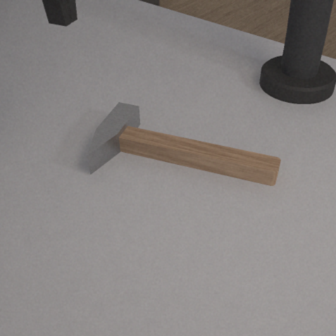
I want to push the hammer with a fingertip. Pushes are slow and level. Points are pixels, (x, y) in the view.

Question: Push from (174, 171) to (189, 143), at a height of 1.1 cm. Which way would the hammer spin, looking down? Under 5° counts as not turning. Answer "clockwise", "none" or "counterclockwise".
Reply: counterclockwise

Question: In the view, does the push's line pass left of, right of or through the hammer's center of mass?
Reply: Right of it

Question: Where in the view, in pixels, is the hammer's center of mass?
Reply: (122, 134)

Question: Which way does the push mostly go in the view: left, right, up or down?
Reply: up
